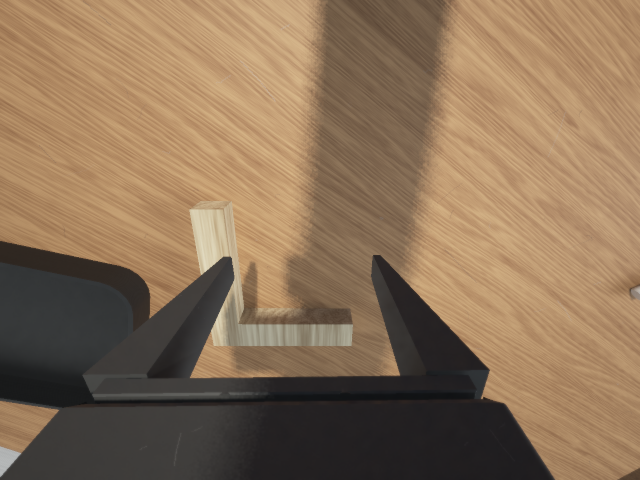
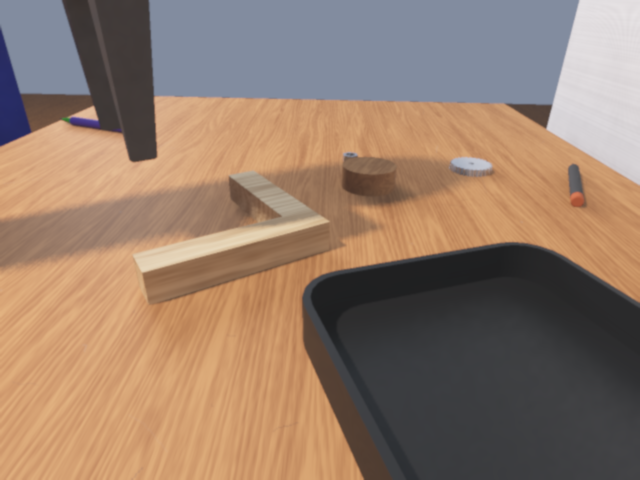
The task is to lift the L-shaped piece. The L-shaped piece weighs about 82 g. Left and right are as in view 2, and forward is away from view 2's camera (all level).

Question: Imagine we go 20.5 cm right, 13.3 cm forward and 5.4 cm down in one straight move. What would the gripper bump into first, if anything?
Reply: Nothing
